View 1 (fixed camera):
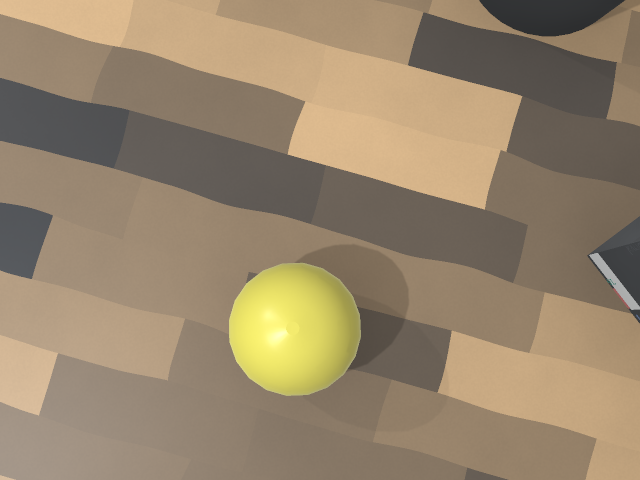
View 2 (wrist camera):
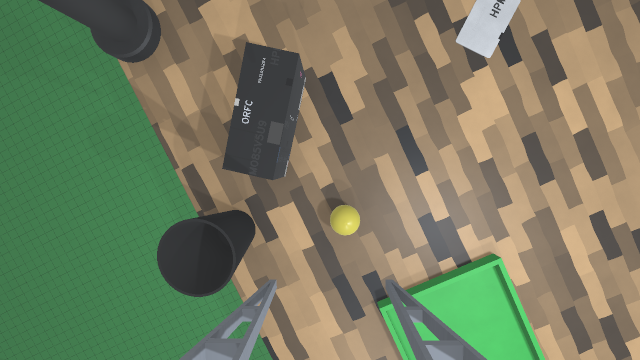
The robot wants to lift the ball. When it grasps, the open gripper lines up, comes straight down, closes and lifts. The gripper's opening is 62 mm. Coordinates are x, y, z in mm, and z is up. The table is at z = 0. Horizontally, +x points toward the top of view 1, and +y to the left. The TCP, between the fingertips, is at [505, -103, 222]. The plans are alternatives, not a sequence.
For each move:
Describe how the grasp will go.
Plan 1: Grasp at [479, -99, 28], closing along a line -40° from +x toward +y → The fingers miss it, and close on air.
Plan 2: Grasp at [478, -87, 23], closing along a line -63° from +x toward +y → It slips out as the fingers close.
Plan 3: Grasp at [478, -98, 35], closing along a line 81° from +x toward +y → A finger catches its edge, and pushes it aside.
